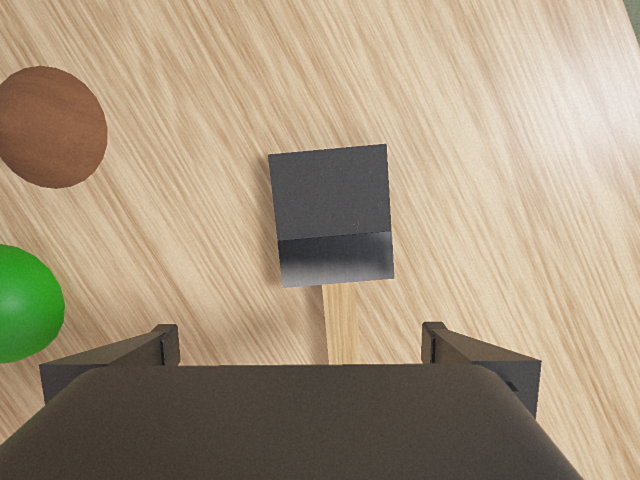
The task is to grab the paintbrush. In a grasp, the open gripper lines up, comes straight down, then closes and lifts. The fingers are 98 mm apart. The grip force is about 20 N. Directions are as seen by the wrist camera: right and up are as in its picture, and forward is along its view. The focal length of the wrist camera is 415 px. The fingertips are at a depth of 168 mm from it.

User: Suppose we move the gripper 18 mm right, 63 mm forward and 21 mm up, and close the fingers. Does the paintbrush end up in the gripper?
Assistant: Yes

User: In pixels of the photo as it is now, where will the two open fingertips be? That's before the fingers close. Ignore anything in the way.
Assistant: [249, 277] and [425, 275]

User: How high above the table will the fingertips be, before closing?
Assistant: 5 mm

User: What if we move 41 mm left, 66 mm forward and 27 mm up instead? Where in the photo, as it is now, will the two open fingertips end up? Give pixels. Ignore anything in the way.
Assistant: [146, 266] and [319, 264]

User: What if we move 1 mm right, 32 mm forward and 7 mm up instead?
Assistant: [204, 312] and [407, 310]

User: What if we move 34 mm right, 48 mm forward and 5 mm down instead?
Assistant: [276, 330] and [464, 328]

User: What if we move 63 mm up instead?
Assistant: [179, 189] and [421, 186]

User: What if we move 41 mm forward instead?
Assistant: [207, 323] and [401, 321]

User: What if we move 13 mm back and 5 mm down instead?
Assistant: [168, 363] and [429, 361]
